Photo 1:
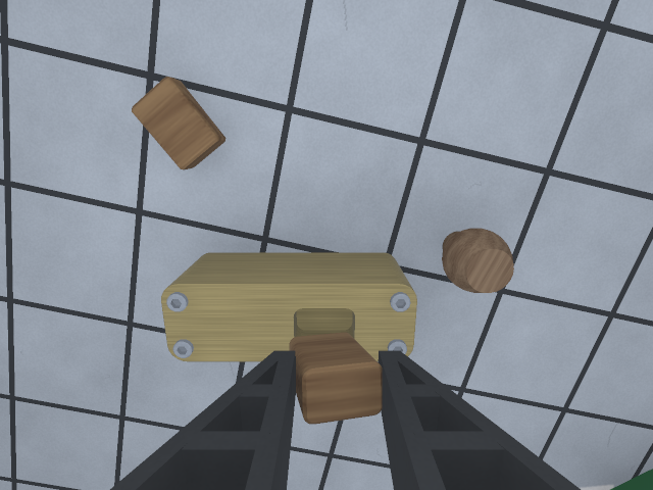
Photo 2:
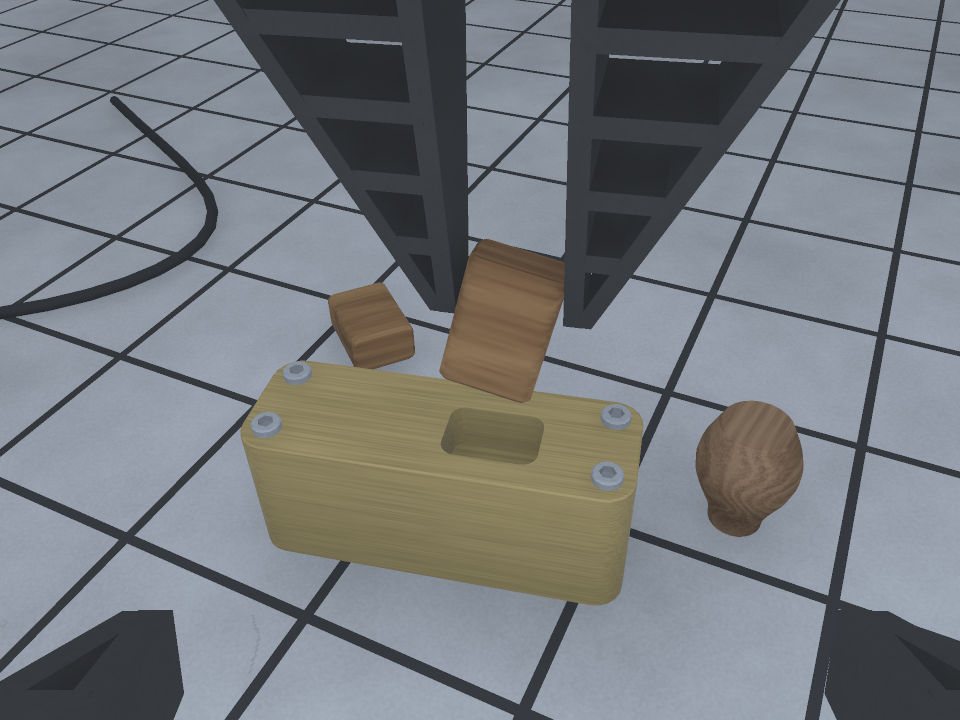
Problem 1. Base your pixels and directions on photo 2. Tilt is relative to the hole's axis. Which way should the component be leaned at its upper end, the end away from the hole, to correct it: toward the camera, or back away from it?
Toward the camera
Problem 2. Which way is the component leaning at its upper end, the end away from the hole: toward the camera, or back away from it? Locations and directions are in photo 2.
Back away from it
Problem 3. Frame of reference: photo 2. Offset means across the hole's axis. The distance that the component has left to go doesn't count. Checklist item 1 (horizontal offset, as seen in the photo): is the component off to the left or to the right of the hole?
Left
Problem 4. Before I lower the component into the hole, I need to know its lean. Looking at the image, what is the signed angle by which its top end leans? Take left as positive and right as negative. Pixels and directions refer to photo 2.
-15°
